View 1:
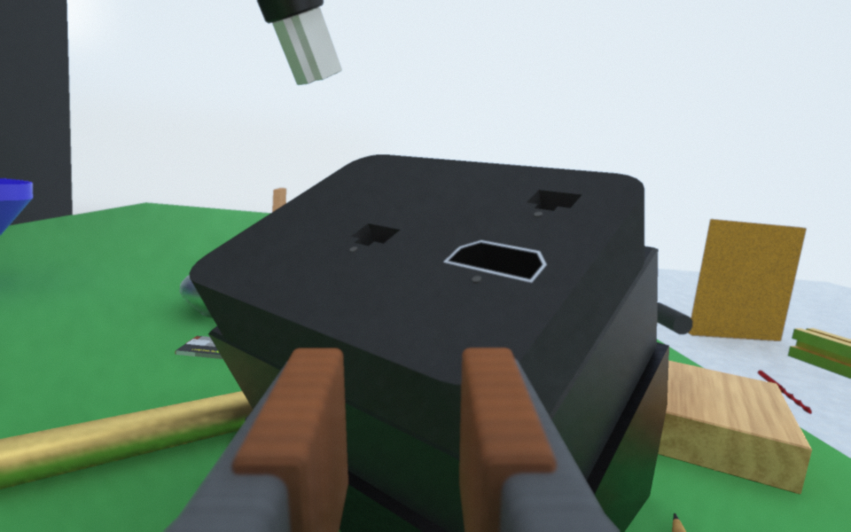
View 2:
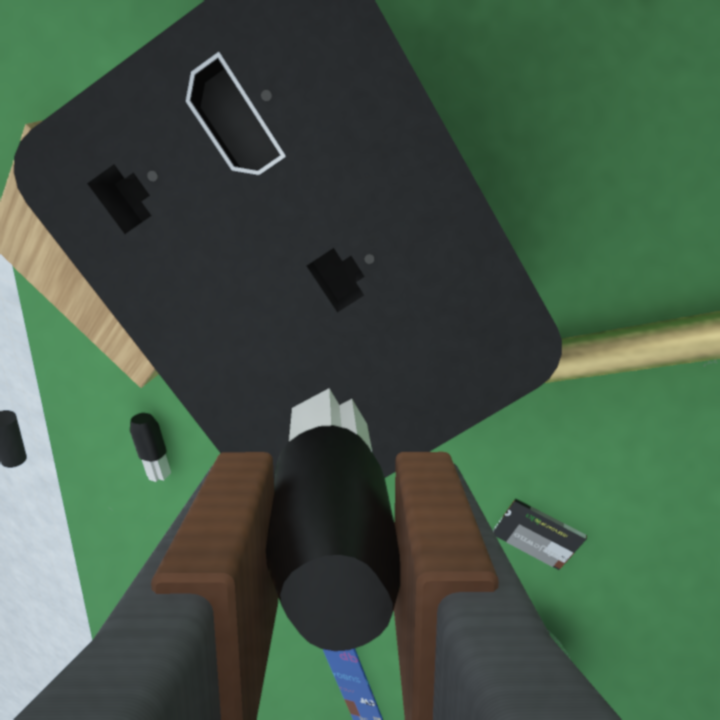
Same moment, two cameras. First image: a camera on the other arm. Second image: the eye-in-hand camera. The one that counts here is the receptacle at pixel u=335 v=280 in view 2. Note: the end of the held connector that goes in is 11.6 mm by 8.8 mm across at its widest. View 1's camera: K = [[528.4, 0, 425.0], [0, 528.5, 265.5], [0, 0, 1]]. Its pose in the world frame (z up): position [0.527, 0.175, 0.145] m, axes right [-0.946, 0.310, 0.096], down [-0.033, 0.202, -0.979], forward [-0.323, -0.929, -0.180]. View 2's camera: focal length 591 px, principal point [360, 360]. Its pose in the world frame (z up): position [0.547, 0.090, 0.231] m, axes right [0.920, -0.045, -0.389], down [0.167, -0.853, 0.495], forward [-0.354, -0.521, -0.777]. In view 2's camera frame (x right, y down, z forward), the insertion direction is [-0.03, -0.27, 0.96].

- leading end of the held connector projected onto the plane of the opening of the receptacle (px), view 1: [362, 207]
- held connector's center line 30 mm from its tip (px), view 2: [334, 544]
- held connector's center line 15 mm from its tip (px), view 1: [295, 14]
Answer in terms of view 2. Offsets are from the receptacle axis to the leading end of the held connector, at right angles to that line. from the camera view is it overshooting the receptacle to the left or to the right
to the left
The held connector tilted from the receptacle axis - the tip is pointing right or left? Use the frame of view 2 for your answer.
left
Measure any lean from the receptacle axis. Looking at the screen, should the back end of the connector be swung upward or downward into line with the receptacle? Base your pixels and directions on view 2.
upward
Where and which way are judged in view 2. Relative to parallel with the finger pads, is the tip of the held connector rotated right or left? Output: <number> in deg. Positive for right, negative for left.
-3
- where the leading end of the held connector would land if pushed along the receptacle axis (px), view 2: [333, 361]
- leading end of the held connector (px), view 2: [328, 426]
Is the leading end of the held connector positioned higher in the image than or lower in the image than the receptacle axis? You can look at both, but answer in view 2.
lower
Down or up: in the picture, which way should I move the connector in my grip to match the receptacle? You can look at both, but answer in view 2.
up
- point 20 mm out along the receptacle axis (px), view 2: [333, 296]
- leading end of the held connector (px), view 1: [319, 77]
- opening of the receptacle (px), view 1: [375, 233]
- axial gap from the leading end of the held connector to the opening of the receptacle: 38 mm
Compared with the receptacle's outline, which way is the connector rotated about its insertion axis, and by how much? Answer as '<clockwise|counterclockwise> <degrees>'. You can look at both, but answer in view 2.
clockwise 4
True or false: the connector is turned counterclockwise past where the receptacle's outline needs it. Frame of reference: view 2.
False
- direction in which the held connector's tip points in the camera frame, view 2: [-0.07, -0.33, 0.94]
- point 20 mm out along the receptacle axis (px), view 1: [353, 163]
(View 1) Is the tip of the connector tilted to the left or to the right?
The tip is tilted to the right.
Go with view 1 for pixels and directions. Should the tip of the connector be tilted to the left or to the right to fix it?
The tip should be tilted to the left.
